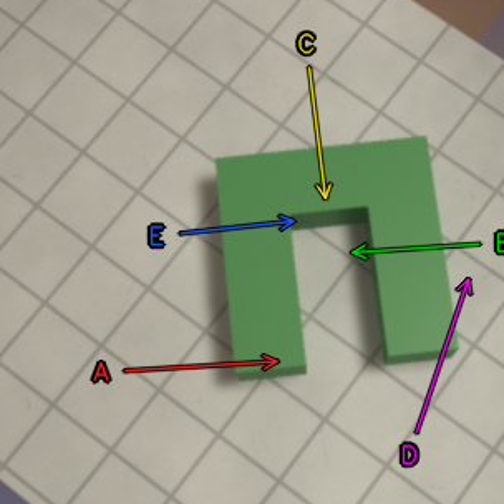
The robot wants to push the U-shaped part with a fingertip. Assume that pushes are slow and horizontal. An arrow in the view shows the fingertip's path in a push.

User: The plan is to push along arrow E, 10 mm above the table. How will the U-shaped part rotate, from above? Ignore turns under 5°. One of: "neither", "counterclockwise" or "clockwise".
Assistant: clockwise
